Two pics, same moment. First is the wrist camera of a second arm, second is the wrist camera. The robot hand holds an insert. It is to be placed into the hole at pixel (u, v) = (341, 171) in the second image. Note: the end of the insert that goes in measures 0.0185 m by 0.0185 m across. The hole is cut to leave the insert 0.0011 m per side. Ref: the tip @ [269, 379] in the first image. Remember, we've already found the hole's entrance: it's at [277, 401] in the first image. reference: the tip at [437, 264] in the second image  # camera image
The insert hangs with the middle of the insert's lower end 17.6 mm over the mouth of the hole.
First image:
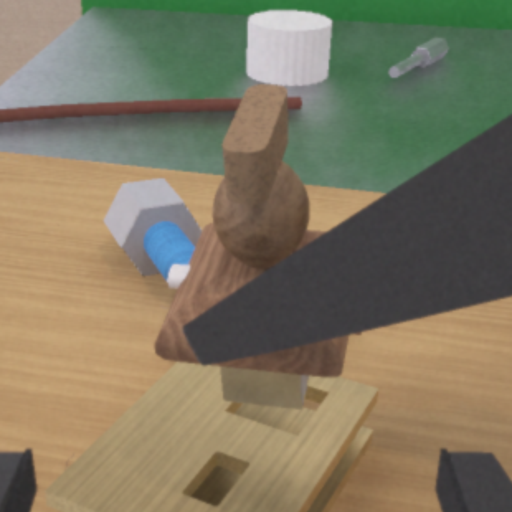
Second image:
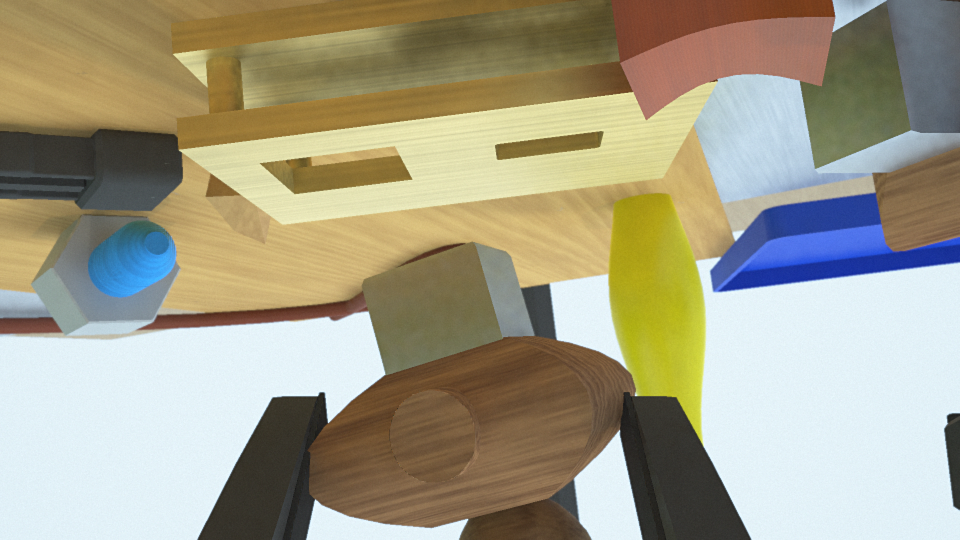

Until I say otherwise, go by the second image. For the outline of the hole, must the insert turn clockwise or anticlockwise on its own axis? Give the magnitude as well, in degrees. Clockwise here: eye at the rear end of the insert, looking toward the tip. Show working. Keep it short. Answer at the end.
Across its tip, its midline runs from [387, 281] to [490, 246]
Matched to the hole, that would run from [383, 280] to [492, 248]
So it's rolled about 15° anticlockwise
=> 15° clockwise
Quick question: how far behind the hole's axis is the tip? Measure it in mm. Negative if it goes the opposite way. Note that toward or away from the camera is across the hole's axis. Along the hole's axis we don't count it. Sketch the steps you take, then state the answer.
The second image: tip at [437, 264], hole at [341, 171]
The first image: tip at [269, 379], hole at [277, 401]
Let g be the gap along the axis, d the offset away from the second image's camera, and s the offset to the right in the second image
s ≈ 13.7 mm
In the second image it looks 15.2 mm out along the axis: 0.96 g + 0.27 d - 0.01 s = 15.2
In the first image it looks -2.2 mm across the axis (right is positive): -0.86 d - 0.51 s = -2.2
Solving: g = 17.5 mm, d = -5.6 mm
=> -5.6
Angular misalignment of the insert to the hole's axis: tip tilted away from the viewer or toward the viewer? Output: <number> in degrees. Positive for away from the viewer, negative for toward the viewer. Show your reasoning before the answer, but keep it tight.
If it were straight, the insert would be seen about 81° from end-on
It's seen about 80° from end-on
Its rear end leans 81 - 80 = 1° toward the viewer, so its tip points away from the viewer
=> 1
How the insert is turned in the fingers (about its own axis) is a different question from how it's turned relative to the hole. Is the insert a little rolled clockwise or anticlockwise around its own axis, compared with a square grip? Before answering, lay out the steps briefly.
Across its tip, its midline runs from [387, 281] to [490, 246]
Square in the fingers, that would run from [382, 280] to [492, 249]
So it's rolled about 19° anticlockwise
=> Anticlockwise
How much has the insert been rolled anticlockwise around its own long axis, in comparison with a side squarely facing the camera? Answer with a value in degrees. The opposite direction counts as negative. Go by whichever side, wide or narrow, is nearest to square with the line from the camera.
18
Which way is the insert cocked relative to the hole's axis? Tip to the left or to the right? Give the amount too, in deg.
10° left
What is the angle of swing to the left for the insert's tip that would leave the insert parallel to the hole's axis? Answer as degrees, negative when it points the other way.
-10
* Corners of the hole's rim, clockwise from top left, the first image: [259, 370], [329, 392], [297, 435], [224, 411]
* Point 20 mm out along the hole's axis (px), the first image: [281, 337]
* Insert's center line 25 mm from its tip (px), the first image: [265, 297]
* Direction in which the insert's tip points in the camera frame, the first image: [0.06, 0.76, 0.65]
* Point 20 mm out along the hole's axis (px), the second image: [352, 294]
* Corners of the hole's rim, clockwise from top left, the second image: [259, 163], [394, 146], [412, 179], [294, 194]
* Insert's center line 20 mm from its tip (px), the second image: [473, 390]
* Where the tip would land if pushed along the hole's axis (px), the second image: [426, 154]
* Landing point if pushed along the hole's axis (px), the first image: [266, 436]
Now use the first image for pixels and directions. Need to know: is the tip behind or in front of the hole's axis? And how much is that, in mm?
14.6 mm in front
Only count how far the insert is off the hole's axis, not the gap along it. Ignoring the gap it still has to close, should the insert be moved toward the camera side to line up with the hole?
No
